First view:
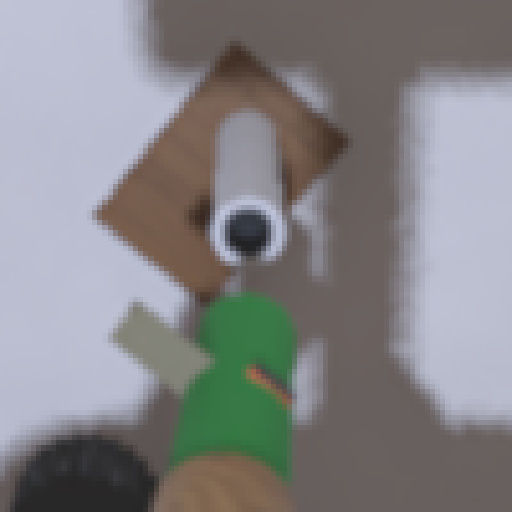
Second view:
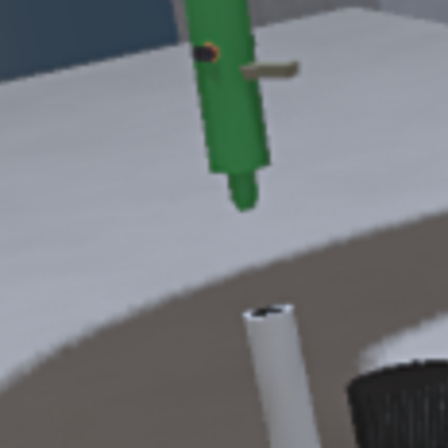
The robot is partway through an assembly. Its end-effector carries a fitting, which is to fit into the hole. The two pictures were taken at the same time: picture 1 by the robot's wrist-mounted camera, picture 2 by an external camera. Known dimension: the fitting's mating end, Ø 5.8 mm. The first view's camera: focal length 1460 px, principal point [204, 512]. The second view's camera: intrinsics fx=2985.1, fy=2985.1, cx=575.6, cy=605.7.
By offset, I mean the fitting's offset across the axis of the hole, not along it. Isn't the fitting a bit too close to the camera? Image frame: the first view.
No

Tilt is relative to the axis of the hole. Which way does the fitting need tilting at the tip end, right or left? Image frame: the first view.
Left

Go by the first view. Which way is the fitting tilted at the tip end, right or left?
Right

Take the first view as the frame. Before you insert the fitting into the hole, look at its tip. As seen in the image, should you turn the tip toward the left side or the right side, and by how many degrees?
The left side, 3 degrees
